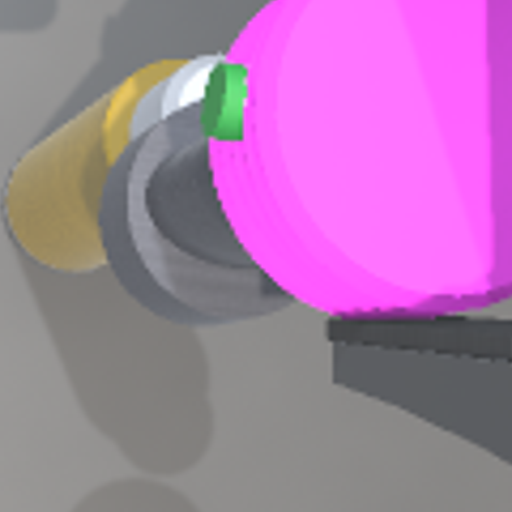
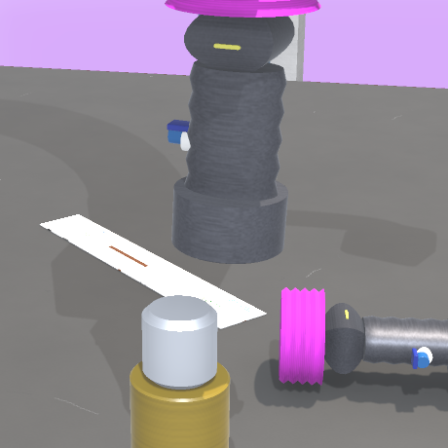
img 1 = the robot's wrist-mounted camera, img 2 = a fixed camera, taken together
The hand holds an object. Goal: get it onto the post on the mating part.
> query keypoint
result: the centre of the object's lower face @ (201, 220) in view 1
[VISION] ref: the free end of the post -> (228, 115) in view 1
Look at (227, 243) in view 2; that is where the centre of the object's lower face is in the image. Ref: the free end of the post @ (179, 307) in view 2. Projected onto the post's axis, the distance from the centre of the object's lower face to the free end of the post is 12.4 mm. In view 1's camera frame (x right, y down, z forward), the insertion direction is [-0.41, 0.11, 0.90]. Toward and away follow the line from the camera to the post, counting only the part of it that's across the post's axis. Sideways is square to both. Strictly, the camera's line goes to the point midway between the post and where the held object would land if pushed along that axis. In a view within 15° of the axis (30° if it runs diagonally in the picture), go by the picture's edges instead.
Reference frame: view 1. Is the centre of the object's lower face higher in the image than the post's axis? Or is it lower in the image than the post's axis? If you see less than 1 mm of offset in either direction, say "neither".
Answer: lower

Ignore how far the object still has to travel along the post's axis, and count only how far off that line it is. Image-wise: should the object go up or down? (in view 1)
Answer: Up

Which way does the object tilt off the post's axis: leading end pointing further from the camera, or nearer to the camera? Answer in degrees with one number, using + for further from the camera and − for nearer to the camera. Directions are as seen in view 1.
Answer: +2

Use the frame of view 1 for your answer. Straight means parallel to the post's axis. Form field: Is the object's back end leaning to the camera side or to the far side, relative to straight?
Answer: The back end leans 2° to the camera side.

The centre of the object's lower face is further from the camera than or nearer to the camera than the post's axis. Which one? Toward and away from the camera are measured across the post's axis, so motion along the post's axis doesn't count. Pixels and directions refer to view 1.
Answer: nearer

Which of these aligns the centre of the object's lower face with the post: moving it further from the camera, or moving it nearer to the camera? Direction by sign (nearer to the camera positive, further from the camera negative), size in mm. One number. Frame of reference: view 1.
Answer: -16.5
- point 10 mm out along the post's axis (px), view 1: (251, 102)
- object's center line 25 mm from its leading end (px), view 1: (258, 196)
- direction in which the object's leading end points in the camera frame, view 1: [-0.38, 0.10, 0.92]
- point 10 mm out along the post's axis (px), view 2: (179, 273)
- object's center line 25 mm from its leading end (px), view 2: (232, 156)
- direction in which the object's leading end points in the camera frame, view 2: [0.01, 0.93, 0.36]
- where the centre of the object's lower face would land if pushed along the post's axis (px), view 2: (226, 284)
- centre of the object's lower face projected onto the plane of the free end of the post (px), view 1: (174, 232)

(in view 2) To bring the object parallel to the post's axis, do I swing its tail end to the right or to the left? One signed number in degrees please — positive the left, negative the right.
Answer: +2

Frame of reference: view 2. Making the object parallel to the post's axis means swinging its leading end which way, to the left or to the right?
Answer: right
